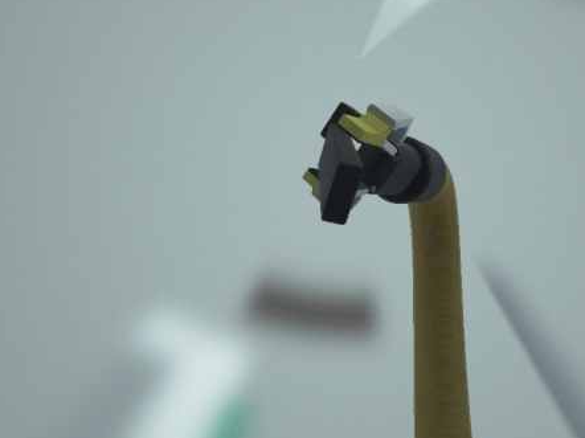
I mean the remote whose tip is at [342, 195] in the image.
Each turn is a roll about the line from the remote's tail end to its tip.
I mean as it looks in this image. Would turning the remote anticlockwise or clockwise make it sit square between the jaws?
Clockwise
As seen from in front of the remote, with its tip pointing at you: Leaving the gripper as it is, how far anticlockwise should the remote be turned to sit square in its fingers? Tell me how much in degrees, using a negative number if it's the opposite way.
-16.4
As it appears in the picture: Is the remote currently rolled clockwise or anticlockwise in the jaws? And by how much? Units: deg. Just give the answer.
16.4 degrees anticlockwise
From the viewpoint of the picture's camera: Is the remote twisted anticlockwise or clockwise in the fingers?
Anticlockwise
